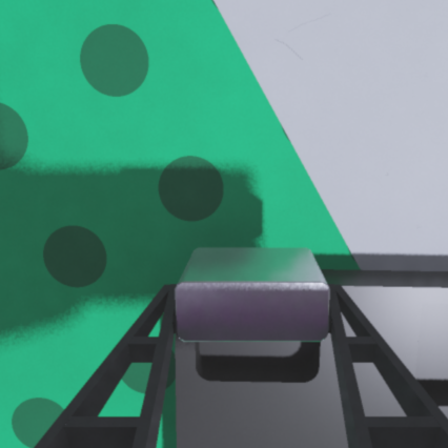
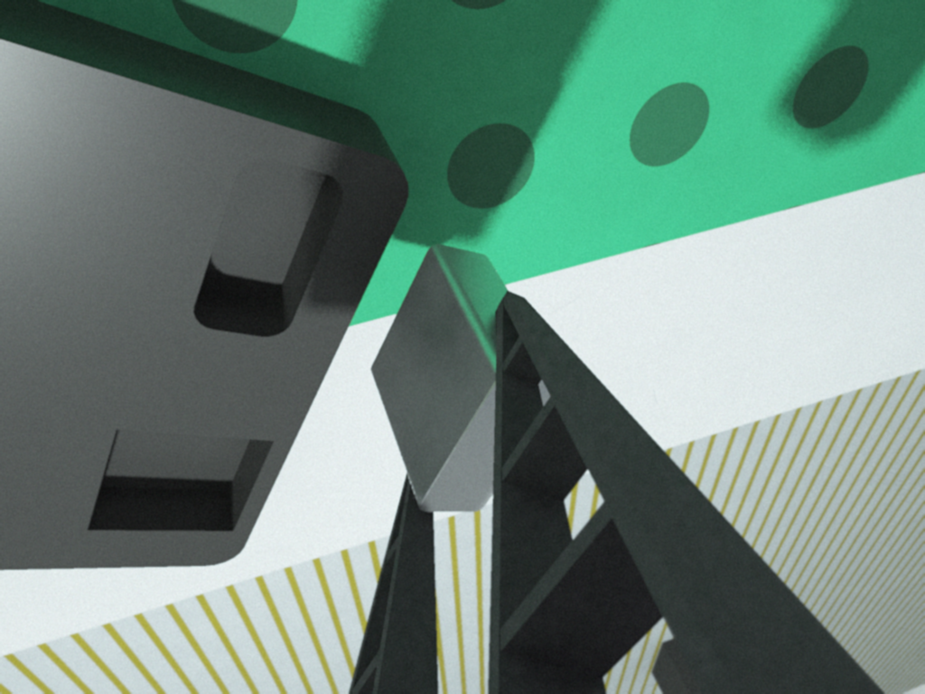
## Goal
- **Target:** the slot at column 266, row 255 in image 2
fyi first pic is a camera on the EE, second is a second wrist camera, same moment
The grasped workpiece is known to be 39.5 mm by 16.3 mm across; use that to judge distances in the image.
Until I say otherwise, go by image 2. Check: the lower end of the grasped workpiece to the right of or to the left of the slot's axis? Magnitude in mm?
Right, 30 mm
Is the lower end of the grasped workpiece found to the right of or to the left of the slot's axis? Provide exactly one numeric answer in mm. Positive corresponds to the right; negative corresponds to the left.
+30
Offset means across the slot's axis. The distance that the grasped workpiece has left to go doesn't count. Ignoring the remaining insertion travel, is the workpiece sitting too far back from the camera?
Yes.
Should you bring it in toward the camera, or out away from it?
In toward the camera
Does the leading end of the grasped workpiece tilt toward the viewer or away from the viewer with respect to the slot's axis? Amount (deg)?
0°
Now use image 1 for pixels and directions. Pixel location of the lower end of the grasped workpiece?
[252, 271]
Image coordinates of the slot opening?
[257, 352]
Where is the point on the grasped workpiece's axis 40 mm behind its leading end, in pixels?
[252, 308]
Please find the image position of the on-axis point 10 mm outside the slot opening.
[258, 363]
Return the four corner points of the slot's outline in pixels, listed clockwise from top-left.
[195, 321], [321, 324], [318, 383], [195, 381]
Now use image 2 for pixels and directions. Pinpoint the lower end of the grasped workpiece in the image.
[427, 316]
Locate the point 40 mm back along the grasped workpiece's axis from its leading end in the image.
[485, 439]
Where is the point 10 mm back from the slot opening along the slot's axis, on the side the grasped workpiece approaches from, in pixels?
[273, 281]
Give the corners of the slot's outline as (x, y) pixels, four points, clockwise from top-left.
[244, 151], [351, 181], [284, 340], [187, 325]
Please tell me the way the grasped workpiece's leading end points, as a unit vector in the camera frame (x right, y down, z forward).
[-0.32, -0.65, 0.69]
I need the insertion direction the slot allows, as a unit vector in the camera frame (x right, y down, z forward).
[-0.32, -0.65, 0.69]
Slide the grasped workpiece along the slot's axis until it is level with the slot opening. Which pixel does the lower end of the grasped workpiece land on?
[408, 276]
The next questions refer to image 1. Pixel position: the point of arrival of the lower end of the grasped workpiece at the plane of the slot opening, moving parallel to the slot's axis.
[252, 260]
